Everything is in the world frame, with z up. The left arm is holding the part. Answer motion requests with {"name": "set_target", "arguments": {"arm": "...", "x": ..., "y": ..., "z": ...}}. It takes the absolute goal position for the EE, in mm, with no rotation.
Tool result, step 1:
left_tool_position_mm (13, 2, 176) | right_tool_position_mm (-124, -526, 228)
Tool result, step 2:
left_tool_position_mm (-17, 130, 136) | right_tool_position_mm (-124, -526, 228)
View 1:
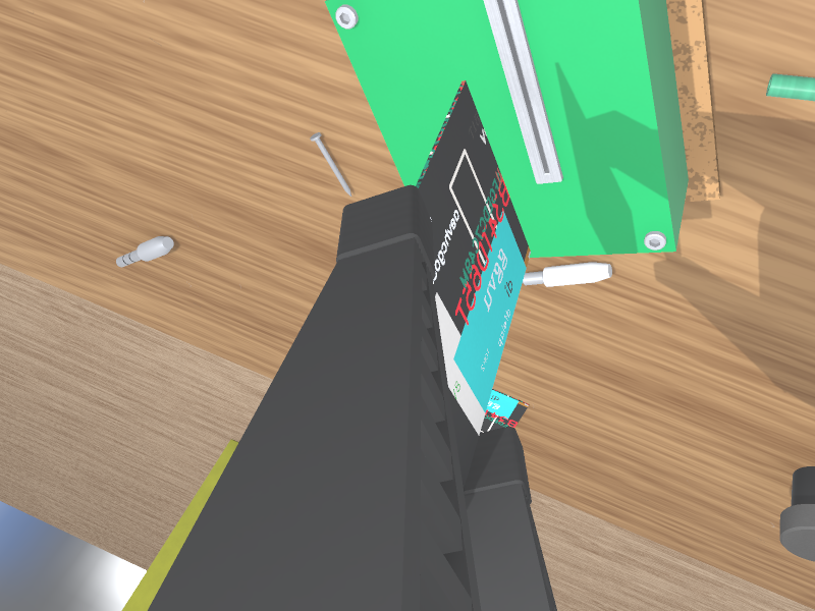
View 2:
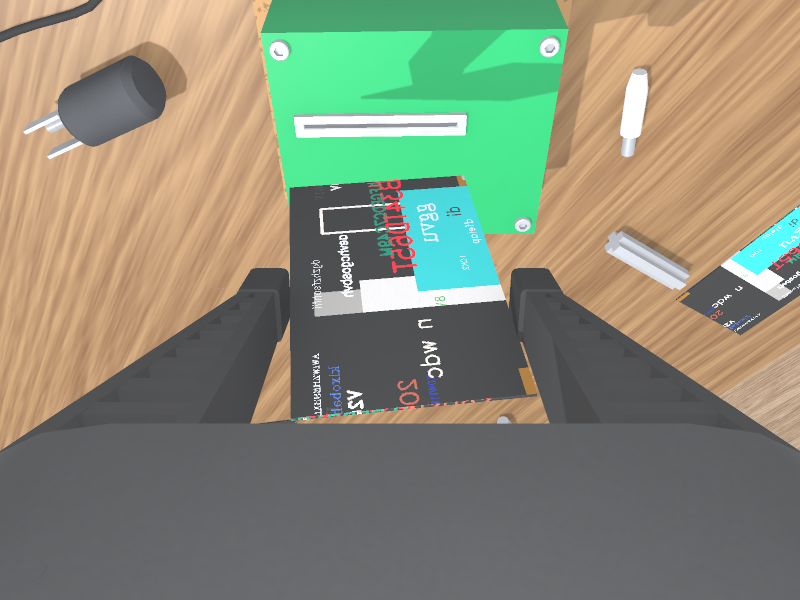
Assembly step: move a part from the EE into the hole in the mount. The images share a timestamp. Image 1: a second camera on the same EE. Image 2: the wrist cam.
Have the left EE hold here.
{"name": "set_target", "arguments": {"arm": "left", "x": -17, "y": 130, "z": 136}}
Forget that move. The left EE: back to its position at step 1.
{"name": "set_target", "arguments": {"arm": "left", "x": 13, "y": 2, "z": 176}}
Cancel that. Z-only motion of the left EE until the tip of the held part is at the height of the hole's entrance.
{"name": "set_target", "arguments": {"arm": "left", "x": -17, "y": 130, "z": 95}}
